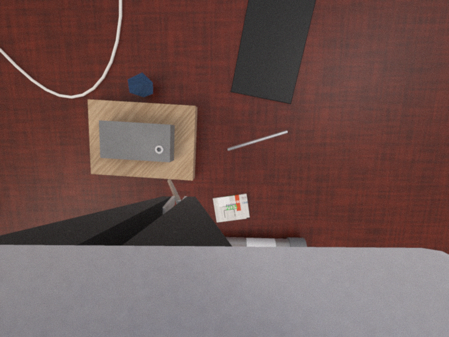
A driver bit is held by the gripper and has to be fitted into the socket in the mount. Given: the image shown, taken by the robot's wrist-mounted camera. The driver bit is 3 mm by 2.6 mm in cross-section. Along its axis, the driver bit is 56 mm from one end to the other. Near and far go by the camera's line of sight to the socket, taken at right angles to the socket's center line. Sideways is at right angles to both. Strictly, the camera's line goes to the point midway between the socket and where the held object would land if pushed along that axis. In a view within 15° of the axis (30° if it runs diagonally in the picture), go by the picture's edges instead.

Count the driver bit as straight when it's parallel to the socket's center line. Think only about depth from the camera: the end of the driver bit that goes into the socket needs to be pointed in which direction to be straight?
Toward the camera
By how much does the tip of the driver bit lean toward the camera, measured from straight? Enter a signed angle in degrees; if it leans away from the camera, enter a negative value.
-19°
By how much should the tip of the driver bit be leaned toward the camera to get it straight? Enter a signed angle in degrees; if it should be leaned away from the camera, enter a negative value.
19°
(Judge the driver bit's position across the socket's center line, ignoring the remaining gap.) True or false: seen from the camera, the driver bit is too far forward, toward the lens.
True
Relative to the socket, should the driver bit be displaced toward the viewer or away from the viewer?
Away from the viewer
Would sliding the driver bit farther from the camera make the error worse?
No
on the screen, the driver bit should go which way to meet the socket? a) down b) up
b
